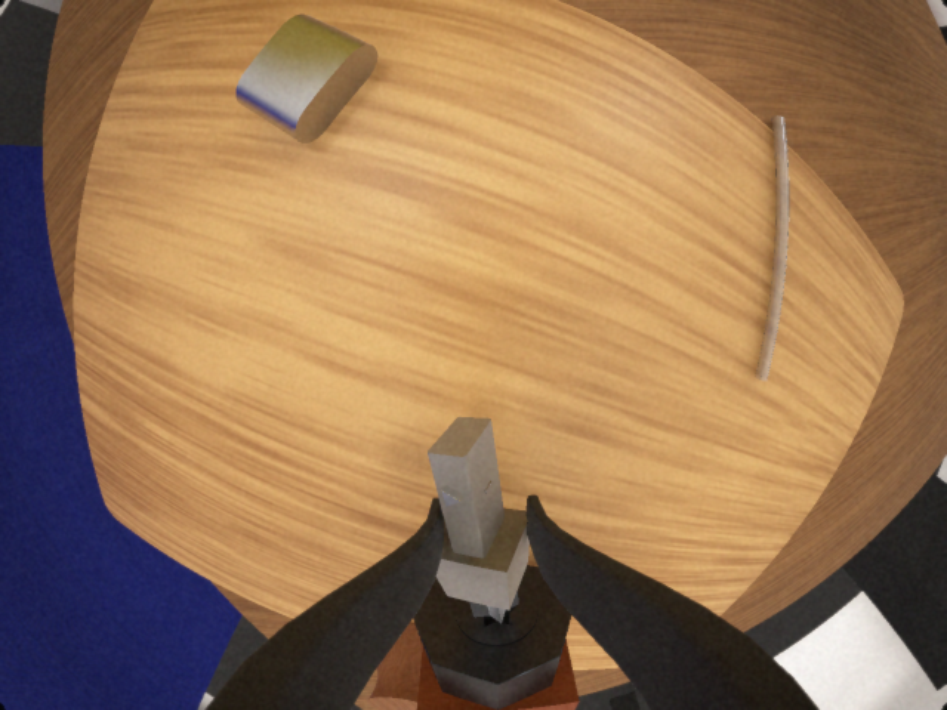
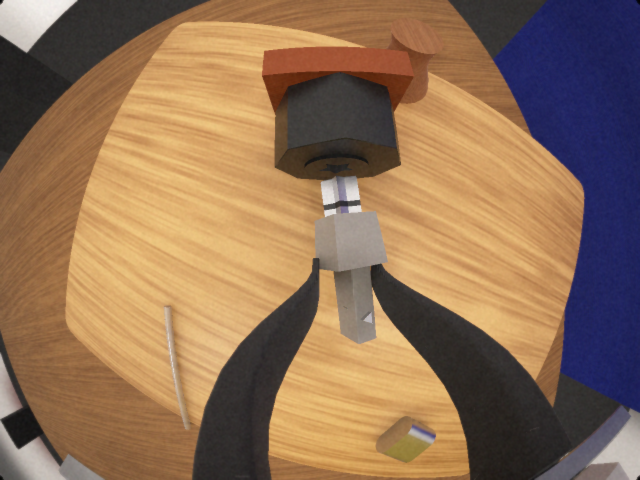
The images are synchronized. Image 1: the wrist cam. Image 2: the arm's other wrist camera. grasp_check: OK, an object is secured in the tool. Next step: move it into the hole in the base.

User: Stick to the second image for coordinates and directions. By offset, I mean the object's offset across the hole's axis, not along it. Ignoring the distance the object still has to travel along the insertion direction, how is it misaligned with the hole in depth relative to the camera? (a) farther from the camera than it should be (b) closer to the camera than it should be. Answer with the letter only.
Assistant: b

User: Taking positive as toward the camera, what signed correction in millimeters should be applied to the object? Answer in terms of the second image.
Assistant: -1.5 mm

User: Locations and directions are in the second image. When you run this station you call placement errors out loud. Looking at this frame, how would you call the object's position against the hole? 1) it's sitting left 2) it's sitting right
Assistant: 2

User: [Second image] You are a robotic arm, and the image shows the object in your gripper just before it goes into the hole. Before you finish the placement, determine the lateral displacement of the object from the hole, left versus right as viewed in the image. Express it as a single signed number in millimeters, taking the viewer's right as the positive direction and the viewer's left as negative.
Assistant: +1.0 mm

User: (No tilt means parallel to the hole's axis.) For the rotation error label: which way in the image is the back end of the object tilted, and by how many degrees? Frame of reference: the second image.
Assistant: Right, 4.9°
